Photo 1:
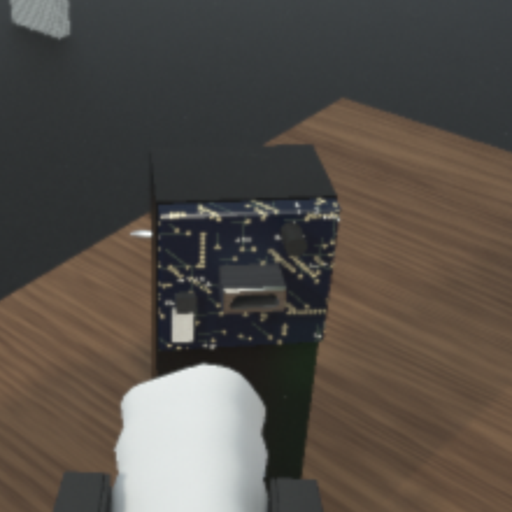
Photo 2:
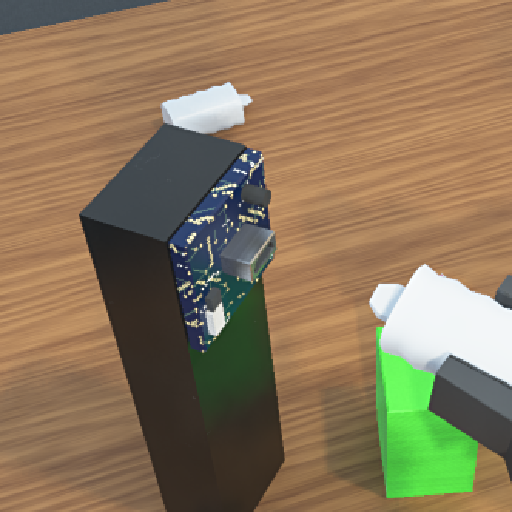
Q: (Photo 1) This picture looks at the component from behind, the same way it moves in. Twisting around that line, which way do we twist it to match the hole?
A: Clockwise.
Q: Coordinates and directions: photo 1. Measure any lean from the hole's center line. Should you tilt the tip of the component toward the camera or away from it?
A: away
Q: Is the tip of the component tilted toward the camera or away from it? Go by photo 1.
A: toward
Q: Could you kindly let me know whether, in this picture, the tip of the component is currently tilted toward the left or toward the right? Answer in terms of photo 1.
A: The tip is tilted toward the right.
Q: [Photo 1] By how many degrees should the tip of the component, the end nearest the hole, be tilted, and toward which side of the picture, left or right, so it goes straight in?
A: 8° to the left
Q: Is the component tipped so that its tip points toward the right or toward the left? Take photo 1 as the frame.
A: Its tip points toward the right.
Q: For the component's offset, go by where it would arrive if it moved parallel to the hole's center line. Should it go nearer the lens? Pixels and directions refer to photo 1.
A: No
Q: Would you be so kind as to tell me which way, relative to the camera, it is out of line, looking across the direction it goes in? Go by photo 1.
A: Toward the camera
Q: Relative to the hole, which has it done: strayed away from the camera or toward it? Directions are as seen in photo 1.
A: toward
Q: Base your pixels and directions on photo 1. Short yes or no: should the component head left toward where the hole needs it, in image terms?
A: No
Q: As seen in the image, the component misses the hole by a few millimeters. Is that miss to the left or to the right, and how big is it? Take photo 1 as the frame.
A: To the left, 14.7 mm
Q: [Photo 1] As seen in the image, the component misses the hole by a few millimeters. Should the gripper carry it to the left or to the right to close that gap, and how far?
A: To the right, 14.7 mm
